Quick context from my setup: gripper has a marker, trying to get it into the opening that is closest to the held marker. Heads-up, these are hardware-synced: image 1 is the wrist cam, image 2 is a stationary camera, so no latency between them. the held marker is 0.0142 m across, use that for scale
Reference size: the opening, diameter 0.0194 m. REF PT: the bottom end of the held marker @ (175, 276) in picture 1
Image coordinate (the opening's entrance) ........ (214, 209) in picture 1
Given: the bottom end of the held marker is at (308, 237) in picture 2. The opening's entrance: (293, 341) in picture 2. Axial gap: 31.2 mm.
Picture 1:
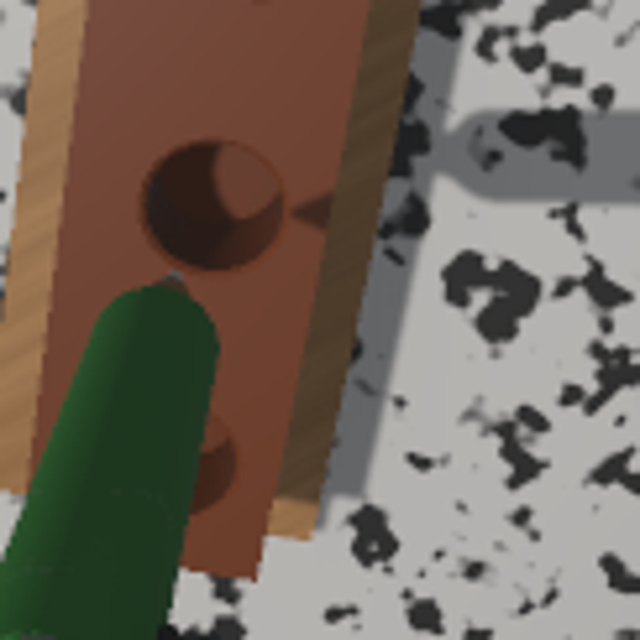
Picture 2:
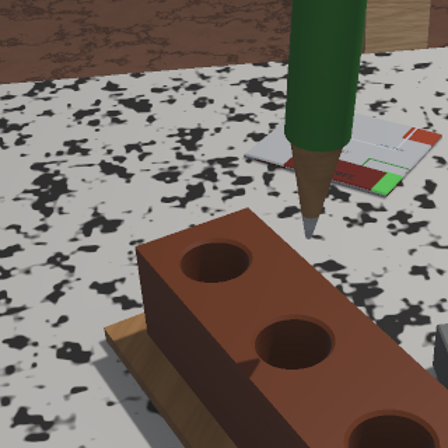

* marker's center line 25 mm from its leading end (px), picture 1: (157, 338)
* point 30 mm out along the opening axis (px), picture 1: (202, 291)
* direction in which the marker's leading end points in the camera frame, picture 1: [0.14, -0.45, 0.88]
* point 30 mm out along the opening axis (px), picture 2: (291, 242)
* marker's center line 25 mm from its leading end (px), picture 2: (316, 145)
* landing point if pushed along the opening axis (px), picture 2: (309, 340)
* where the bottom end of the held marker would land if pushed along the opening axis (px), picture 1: (190, 193)
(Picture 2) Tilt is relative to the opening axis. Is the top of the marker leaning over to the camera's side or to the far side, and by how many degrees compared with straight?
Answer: To the camera's side, 4 degrees.
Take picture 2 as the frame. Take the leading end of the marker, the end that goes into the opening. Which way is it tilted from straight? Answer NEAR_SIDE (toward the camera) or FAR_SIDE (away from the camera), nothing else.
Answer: FAR_SIDE
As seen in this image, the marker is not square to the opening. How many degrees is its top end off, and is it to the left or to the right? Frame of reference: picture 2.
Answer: 4 degrees, to the right
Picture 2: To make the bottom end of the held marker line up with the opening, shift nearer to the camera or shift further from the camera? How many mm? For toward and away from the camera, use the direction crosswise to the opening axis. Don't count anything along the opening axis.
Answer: 0 mm
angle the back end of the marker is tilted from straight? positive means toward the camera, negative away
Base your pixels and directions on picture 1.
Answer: +6°
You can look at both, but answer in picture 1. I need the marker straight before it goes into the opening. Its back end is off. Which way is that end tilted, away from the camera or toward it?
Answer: Toward the camera.
